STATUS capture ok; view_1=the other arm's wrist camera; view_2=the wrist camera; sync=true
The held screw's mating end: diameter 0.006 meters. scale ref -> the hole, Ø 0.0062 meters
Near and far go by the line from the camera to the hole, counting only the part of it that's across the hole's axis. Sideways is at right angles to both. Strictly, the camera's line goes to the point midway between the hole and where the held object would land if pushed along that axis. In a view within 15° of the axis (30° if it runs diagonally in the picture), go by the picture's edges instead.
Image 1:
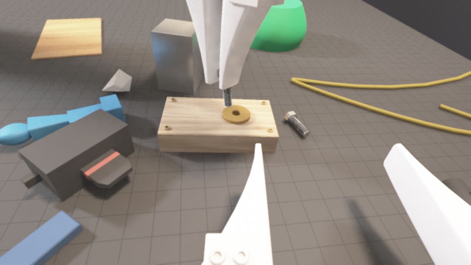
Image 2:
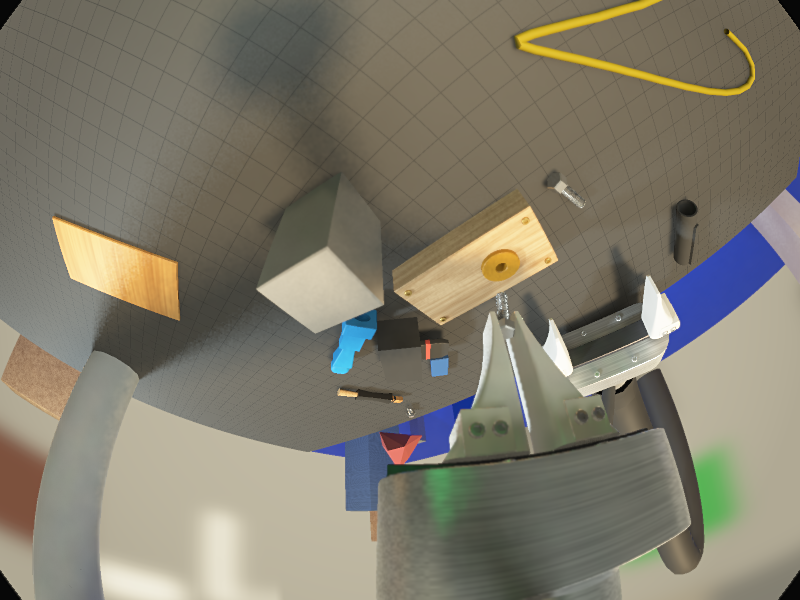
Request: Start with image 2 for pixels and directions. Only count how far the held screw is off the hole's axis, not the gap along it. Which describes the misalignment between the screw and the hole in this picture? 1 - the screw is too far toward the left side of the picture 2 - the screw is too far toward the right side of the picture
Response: 1
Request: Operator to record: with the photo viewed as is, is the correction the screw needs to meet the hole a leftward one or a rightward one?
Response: Rightward
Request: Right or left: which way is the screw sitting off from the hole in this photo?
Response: left
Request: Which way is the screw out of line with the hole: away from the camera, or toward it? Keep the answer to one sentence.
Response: It is out of line away from the camera.
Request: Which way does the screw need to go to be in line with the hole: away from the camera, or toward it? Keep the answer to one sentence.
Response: It needs to go toward the camera.
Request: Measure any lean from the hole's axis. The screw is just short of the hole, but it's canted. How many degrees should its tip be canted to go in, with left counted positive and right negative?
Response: +10°
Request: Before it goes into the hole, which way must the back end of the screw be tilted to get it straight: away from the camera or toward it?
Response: The back end must be tilted 12° away from the camera.
